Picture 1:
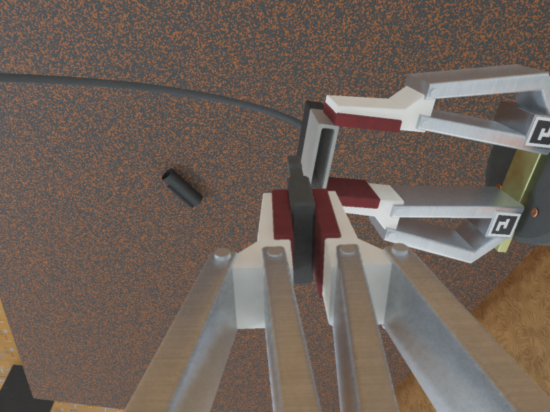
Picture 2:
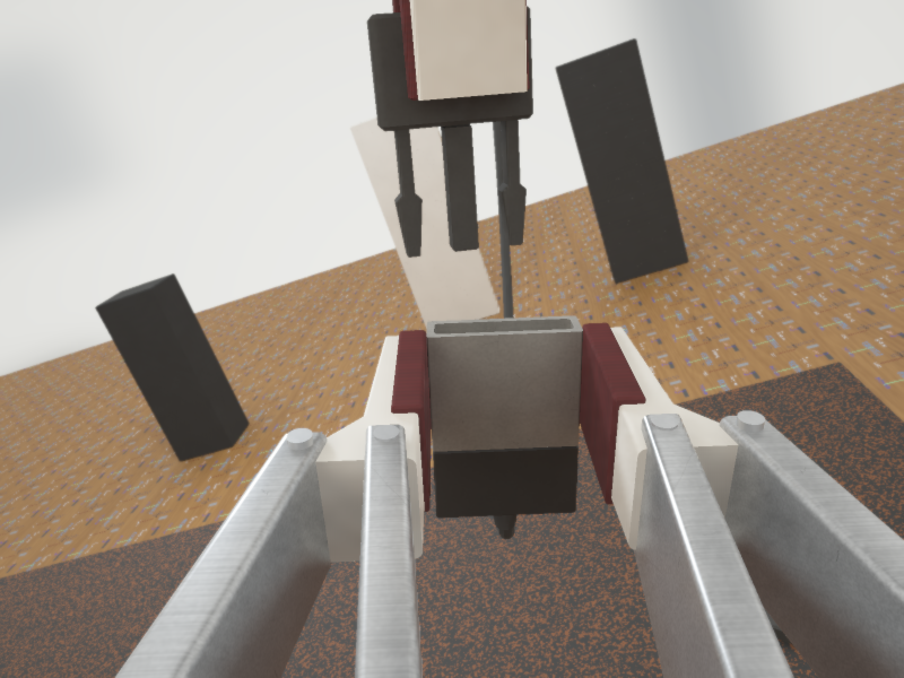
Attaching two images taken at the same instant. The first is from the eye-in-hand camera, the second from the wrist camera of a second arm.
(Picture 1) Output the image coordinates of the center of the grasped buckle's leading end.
[293, 184]
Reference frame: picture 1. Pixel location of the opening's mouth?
[322, 160]
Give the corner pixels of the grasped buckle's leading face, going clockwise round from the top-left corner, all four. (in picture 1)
[287, 155], [299, 155], [298, 210], [287, 210]
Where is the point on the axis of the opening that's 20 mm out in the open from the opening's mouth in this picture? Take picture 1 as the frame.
[329, 175]
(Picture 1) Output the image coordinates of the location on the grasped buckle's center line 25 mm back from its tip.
[297, 209]
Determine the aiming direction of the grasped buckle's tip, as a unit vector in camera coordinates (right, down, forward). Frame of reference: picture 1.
[-0.03, -0.47, 0.88]
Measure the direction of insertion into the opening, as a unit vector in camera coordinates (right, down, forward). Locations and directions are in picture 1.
[-0.06, -0.44, 0.89]
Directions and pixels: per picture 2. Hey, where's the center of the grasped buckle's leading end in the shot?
[464, 248]
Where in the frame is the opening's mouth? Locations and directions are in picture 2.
[503, 326]
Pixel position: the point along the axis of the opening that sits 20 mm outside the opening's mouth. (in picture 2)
[502, 243]
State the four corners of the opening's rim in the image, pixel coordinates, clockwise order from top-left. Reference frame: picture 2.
[434, 323], [569, 318], [574, 328], [434, 334]
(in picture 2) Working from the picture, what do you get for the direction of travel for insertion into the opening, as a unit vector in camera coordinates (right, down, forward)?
[0.03, 0.92, 0.39]
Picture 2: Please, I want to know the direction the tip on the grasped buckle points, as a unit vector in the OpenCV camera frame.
[0.07, 0.93, 0.36]
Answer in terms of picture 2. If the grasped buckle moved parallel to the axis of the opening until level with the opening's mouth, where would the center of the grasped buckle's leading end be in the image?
[466, 305]
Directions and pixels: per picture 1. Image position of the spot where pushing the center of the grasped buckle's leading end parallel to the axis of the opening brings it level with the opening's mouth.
[290, 172]
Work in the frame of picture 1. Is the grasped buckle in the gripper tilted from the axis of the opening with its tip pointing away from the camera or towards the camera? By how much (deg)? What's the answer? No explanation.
1.0° towards
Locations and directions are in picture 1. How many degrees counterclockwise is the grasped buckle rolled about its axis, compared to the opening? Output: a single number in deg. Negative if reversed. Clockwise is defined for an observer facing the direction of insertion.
9.2
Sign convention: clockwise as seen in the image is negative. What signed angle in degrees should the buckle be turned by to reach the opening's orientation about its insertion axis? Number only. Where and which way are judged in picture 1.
-9.2
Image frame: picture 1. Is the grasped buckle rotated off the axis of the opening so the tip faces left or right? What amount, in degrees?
2.4° right
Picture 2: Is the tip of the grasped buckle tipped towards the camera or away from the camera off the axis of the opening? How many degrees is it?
1.5° towards
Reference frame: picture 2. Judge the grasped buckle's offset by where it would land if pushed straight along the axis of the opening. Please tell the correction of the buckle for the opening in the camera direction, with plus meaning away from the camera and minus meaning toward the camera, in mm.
-14 mm
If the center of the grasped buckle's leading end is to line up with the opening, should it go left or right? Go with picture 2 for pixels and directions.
right
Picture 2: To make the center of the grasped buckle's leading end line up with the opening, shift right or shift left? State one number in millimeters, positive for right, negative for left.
9
